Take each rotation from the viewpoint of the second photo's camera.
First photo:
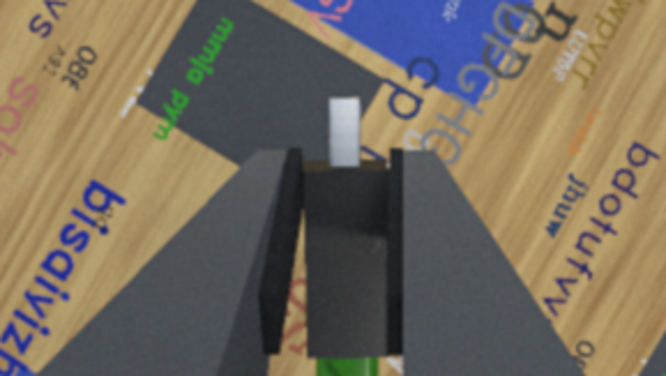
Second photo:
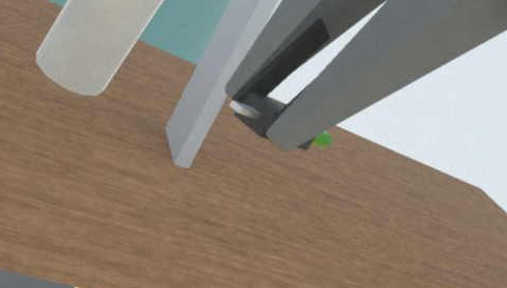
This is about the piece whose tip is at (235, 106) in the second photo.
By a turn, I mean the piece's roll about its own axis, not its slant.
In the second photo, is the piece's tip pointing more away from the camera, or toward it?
Toward
